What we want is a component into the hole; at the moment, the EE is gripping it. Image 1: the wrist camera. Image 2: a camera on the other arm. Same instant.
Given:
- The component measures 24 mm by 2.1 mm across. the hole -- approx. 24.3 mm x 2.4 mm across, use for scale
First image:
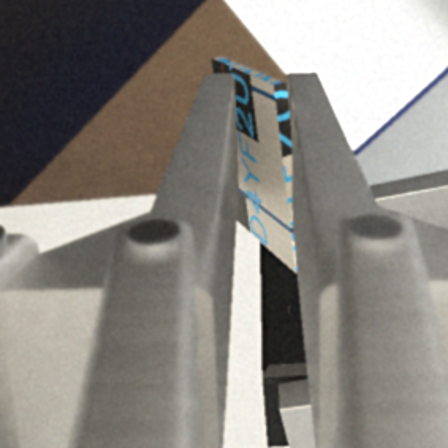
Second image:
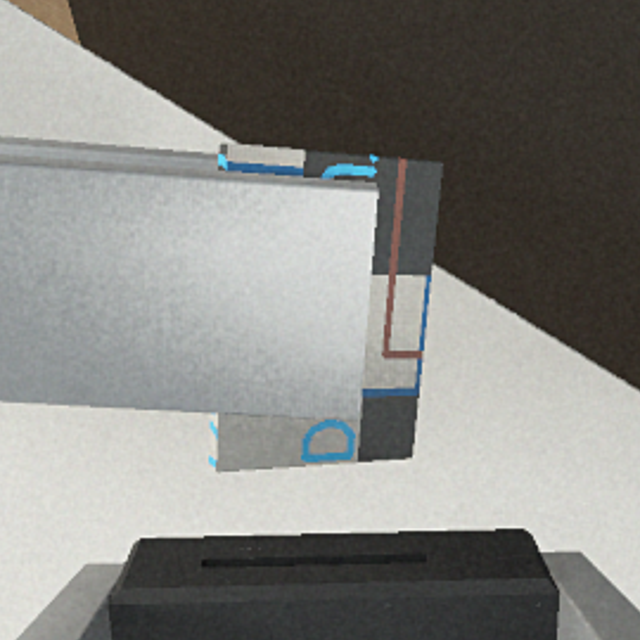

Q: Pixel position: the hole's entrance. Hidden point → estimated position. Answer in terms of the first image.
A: (307, 281)

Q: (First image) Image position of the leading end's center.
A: (267, 242)

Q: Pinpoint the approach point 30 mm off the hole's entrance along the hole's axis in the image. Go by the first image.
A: (301, 132)

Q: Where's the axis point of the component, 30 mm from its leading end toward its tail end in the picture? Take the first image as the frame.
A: (246, 81)

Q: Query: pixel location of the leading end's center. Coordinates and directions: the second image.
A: (314, 463)

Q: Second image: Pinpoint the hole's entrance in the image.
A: (314, 560)

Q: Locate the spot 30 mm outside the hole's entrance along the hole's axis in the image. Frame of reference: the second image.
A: (305, 275)

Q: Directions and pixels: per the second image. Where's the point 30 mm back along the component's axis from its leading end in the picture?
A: (334, 174)

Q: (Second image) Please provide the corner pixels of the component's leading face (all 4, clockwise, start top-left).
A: (208, 467), (403, 454), (412, 459), (215, 473)

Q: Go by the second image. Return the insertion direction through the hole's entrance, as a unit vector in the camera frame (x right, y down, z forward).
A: [0.02, 0.91, 0.40]

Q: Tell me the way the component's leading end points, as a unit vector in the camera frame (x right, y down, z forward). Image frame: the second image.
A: [-0.08, 0.93, 0.35]

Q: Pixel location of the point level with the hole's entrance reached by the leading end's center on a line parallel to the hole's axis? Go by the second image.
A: (317, 536)

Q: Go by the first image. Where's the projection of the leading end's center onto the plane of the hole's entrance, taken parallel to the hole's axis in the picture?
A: (270, 282)

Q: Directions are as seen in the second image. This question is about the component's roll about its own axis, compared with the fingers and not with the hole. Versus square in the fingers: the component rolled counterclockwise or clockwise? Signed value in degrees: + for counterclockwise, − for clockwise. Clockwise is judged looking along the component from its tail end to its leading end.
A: 26.6

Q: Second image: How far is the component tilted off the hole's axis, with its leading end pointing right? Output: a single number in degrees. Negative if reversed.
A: -5.5

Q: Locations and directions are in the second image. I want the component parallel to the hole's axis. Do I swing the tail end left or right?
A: Left

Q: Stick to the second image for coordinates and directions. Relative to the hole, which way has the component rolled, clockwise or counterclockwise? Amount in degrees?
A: Counterclockwise, 26.8°

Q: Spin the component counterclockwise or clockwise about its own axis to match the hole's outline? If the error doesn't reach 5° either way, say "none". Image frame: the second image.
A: Clockwise

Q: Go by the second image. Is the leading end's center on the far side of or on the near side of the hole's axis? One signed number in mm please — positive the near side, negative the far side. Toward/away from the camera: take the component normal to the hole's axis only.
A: -6.8

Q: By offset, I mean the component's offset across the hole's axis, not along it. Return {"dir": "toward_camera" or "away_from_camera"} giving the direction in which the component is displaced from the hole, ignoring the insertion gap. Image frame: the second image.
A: {"dir": "away_from_camera"}

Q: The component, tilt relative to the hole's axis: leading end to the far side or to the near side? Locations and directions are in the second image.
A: Near side

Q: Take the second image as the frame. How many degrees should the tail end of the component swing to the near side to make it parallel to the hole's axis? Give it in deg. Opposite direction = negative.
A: 3.1

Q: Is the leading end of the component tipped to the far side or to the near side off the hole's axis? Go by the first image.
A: Near side
